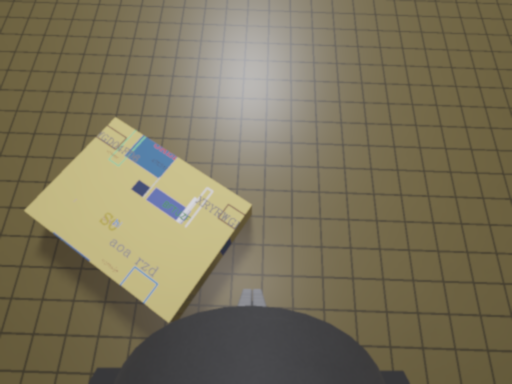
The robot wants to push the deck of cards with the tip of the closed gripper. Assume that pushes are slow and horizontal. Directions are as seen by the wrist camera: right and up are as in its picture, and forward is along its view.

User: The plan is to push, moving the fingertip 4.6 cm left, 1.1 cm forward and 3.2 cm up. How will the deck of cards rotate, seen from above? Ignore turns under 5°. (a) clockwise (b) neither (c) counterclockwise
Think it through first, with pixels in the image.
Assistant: The push goes from [252, 295] to [159, 223].
In the image, it goes mostly left.
The center of mass is at [145, 212].
The push's line passes through the center of mass.
Pushing left, through the center of mass, slides it with almost no turn.
Answer: b

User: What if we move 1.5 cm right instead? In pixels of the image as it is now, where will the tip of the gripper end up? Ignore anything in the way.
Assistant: [285, 295]
